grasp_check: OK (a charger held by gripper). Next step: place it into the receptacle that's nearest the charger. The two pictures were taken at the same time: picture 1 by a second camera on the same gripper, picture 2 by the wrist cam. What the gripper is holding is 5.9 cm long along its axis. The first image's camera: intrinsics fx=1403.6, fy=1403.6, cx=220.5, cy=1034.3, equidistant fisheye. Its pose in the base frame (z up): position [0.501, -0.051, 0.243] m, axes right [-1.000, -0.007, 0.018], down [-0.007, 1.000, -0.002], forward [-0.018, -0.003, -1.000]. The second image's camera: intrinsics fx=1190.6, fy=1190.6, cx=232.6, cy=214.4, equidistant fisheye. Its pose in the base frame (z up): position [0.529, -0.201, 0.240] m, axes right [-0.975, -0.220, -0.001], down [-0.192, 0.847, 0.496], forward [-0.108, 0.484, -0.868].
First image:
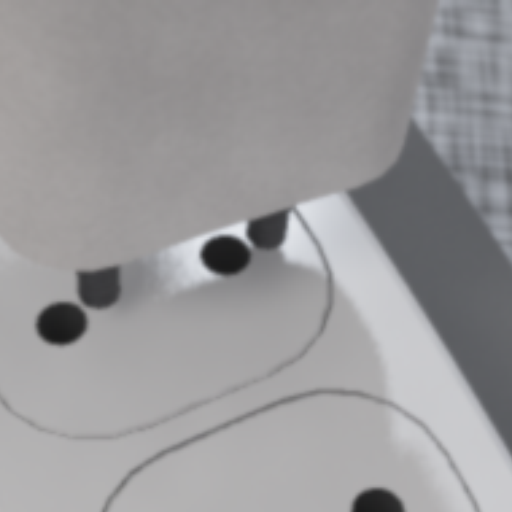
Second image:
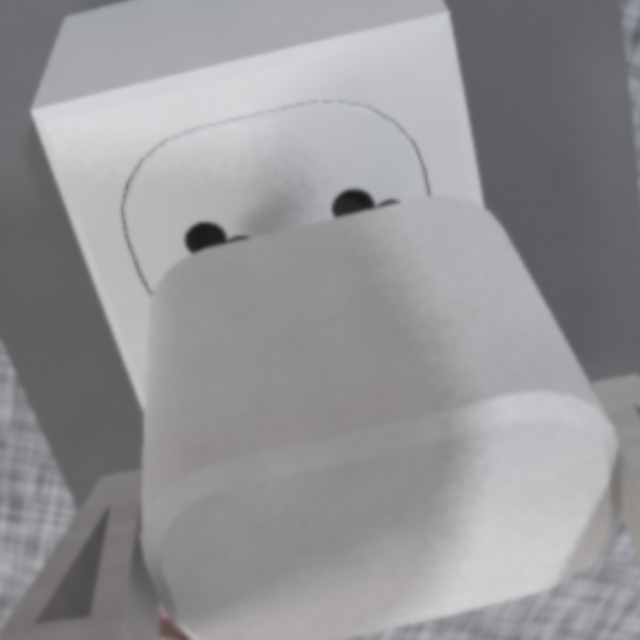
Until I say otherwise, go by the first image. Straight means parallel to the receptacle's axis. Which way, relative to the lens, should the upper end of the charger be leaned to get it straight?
Toward the lens
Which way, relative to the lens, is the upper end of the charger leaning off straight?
Away from the lens
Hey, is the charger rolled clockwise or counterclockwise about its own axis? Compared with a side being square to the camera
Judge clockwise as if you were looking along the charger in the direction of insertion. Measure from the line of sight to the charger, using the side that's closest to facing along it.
counterclockwise
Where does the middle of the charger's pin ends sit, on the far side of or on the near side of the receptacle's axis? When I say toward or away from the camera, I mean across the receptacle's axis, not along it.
far side
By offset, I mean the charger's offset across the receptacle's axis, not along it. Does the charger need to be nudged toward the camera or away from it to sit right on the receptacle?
Toward it
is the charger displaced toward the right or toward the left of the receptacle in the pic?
toward the right
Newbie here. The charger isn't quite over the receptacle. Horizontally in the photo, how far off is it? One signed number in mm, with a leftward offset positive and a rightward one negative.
-4.2 mm
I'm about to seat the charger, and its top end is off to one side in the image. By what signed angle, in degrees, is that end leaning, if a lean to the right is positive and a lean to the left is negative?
2°
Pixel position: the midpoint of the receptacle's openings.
(144, 287)
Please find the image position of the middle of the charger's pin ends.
(183, 264)
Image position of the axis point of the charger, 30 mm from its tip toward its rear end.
(192, 69)
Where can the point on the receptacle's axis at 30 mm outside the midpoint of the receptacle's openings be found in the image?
(133, 121)
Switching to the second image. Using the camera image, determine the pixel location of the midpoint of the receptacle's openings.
(279, 224)
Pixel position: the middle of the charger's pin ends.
(315, 231)
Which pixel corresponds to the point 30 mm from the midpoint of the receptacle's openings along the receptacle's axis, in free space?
(288, 369)
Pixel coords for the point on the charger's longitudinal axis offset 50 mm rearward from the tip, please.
(376, 481)
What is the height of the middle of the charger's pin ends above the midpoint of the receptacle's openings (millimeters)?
2.6 mm
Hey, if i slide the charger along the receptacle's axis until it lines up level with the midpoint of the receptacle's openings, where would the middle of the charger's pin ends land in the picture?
(313, 220)
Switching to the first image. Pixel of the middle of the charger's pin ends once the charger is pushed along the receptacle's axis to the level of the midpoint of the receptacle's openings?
(183, 276)
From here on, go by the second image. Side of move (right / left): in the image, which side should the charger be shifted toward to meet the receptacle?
Left
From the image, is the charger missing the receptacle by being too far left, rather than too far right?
No
